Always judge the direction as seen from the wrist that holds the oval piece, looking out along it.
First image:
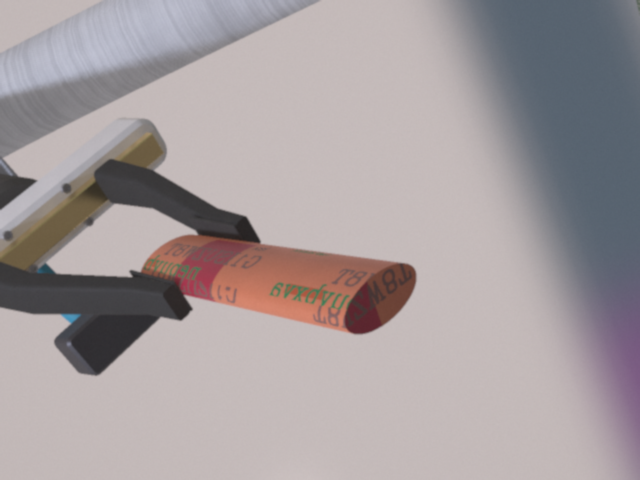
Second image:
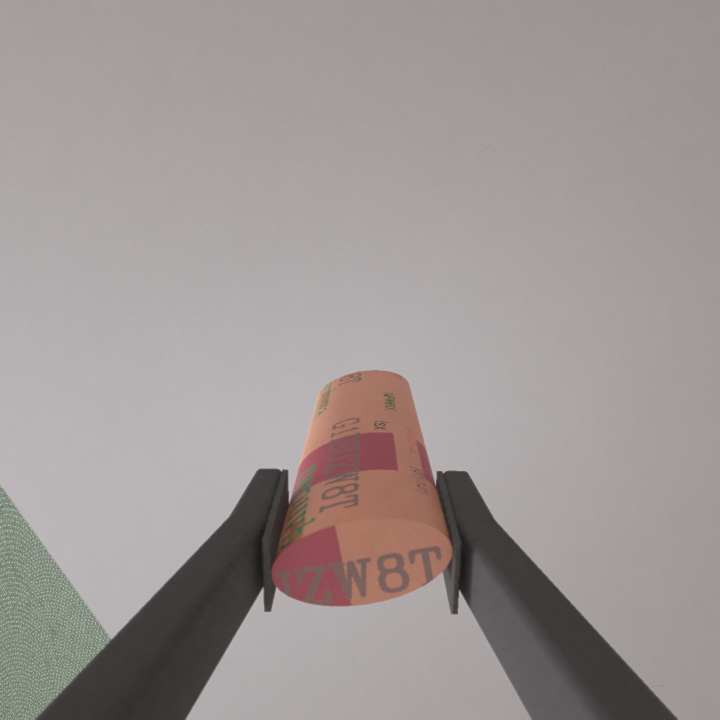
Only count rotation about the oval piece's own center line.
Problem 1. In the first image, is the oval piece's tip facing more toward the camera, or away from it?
toward
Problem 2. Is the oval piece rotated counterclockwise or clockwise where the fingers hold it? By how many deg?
counterclockwise, 11°
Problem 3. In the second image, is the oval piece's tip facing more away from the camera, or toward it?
away
